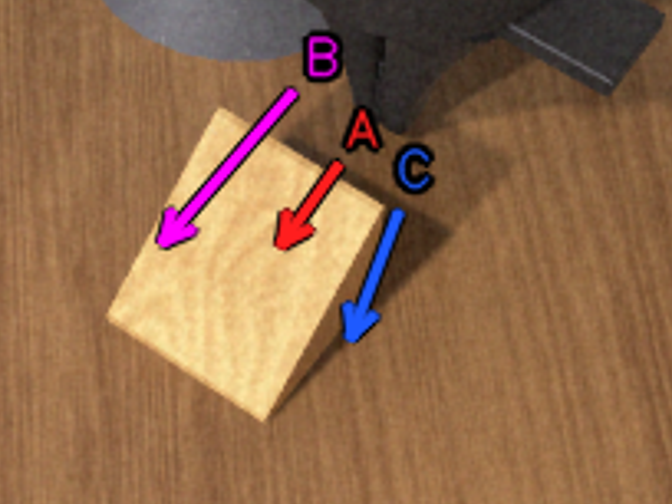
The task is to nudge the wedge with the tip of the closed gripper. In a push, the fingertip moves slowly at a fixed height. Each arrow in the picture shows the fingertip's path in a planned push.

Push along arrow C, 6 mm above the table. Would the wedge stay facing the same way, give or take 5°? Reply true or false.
false
